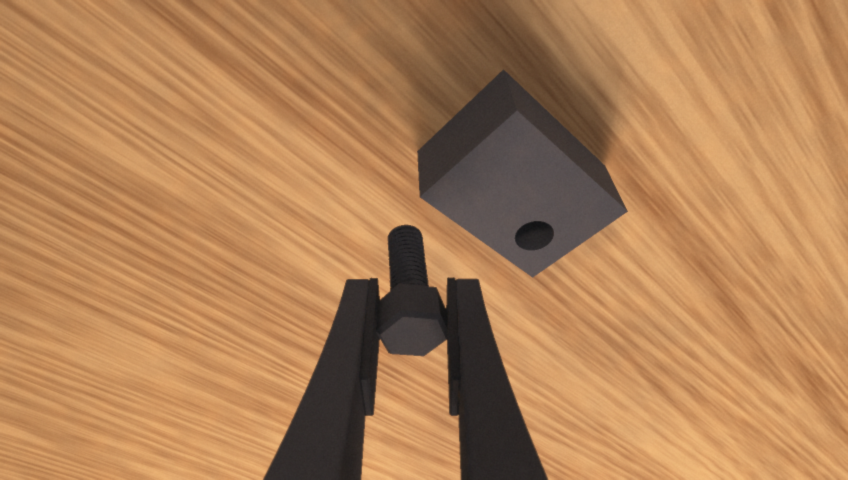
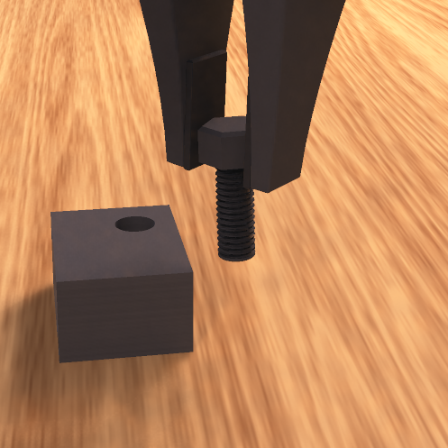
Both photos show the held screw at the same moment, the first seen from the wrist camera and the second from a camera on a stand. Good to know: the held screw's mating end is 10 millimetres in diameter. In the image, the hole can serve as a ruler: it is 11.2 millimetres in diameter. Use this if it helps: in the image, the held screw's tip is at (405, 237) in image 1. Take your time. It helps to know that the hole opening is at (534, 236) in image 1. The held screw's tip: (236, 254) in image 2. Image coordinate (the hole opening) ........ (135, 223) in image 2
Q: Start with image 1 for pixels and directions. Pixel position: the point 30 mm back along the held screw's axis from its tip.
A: (412, 320)
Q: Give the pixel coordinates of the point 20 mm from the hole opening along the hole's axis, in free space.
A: (548, 287)
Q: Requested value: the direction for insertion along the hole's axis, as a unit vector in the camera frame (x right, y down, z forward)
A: [-0.04, -0.66, 0.75]
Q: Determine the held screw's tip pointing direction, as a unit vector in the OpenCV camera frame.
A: [-0.08, -0.66, 0.74]
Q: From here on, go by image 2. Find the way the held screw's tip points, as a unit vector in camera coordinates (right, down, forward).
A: [0.03, 0.97, 0.26]
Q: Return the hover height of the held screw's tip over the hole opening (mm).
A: 1.3 mm
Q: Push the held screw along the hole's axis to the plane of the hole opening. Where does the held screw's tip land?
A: (236, 259)
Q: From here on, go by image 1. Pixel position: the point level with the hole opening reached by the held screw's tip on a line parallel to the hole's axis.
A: (405, 234)
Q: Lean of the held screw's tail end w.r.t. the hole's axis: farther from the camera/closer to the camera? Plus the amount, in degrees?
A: 0°
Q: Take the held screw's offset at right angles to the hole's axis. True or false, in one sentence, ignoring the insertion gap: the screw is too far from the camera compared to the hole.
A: False, it is not too far from the camera.
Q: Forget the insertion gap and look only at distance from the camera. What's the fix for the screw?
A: Move it away from the camera.
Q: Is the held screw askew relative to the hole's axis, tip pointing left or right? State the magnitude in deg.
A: Left, 2°
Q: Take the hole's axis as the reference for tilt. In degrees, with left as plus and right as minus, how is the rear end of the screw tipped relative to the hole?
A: -2°
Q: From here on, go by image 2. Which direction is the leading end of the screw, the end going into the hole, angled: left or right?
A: right
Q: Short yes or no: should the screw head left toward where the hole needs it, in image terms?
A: Yes
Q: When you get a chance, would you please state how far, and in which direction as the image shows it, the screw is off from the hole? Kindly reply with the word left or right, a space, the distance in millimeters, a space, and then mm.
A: right 27.2 mm
